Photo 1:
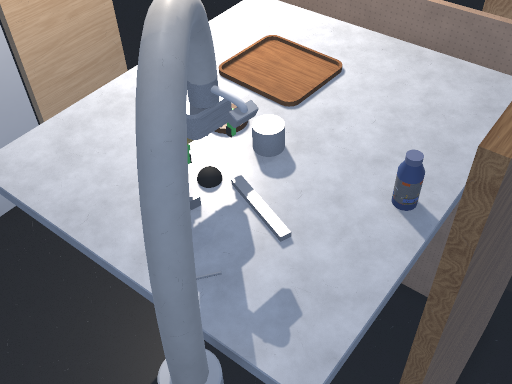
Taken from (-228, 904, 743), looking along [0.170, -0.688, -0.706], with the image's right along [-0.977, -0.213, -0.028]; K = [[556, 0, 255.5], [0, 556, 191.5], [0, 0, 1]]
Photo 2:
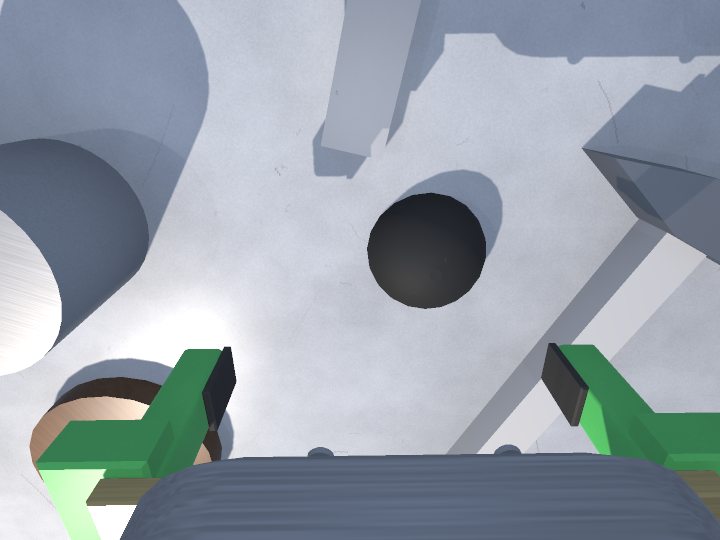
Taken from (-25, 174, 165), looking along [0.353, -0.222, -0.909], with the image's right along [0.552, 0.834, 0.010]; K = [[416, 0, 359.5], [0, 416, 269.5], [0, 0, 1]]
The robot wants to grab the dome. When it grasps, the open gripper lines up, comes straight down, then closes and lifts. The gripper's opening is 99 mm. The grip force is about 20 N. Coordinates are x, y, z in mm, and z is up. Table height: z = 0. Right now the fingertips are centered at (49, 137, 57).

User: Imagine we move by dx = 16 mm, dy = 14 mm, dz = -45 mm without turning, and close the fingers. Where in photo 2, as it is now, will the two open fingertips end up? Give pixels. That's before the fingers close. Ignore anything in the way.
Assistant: (312, 307) and (544, 305)

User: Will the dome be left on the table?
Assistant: Yes

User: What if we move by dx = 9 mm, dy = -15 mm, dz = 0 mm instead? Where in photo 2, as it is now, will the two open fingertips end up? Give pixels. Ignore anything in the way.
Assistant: (216, 402) and (512, 398)

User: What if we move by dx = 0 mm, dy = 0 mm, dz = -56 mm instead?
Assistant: (267, 284) and (491, 282)
